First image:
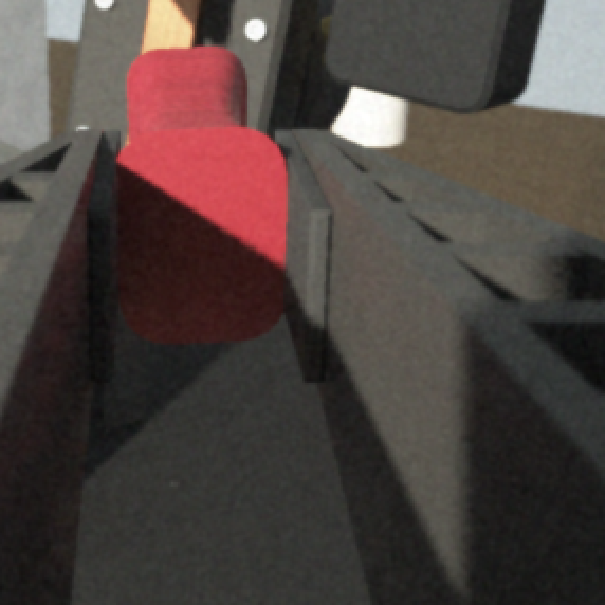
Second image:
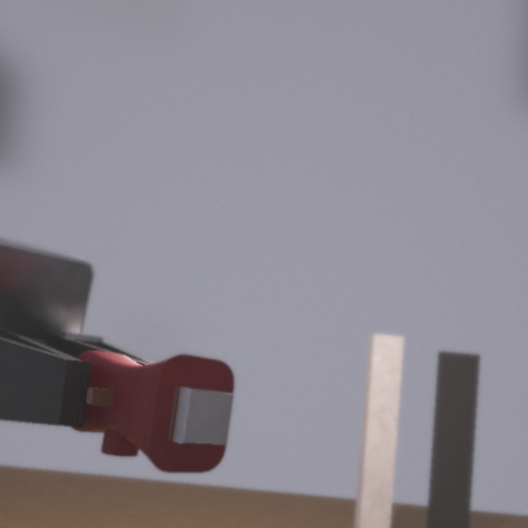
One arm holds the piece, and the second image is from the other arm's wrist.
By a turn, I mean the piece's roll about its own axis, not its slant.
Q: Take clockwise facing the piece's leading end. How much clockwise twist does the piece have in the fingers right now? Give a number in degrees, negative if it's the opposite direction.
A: 2.3

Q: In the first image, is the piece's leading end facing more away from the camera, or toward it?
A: away

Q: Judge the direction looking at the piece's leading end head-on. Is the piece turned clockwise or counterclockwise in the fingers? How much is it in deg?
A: 2.3° clockwise
